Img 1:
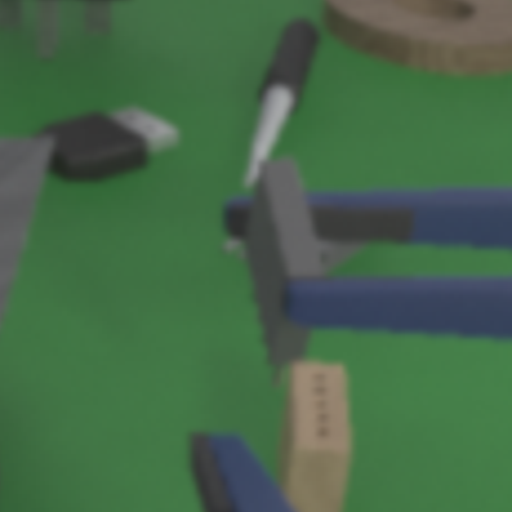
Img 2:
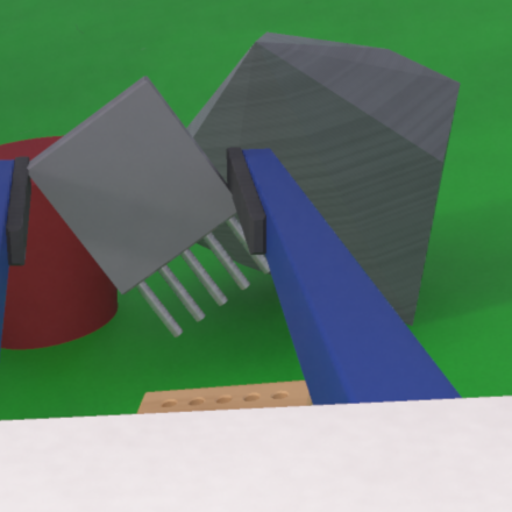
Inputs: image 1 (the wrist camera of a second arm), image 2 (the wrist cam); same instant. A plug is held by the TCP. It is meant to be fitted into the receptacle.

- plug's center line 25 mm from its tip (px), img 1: (288, 234)
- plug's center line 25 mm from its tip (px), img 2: (104, 146)
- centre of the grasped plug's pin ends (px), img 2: (223, 302)
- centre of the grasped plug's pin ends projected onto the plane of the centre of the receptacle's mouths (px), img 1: (258, 396)

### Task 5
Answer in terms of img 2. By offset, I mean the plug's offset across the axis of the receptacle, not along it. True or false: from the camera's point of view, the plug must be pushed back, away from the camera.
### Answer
False

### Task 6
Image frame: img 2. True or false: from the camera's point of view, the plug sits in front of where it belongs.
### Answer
False
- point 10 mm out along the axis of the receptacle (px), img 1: (328, 342)
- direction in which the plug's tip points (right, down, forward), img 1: [-0.02, 0.41, 0.91]
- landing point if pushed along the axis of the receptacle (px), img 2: (234, 368)
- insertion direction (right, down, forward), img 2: [0.18, 0.92, 0.34]
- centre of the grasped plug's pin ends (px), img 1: (265, 340)
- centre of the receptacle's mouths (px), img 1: (319, 403)

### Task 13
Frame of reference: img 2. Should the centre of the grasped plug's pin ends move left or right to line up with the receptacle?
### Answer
left

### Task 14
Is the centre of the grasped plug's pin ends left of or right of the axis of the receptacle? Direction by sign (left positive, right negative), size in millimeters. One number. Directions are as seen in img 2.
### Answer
-2

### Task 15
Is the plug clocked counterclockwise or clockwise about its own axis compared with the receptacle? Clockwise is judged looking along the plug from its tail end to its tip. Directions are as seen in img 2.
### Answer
counterclockwise
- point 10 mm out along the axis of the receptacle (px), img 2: (210, 325)
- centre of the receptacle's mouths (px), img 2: (223, 399)
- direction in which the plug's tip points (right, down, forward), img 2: [0.60, 0.77, 0.20]
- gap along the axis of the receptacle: 9 mm

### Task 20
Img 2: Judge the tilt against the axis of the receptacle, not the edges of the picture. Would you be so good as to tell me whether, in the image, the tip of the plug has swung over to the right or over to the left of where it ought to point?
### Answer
It has swung 26° over to the right.

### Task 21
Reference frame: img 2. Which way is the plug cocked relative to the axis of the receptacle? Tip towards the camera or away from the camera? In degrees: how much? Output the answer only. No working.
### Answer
towards, 5 degrees

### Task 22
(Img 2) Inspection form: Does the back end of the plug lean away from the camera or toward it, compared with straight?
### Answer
The back end leans 5° away from the camera.

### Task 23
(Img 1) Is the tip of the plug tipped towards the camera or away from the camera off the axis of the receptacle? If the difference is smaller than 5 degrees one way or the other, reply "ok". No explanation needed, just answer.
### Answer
away
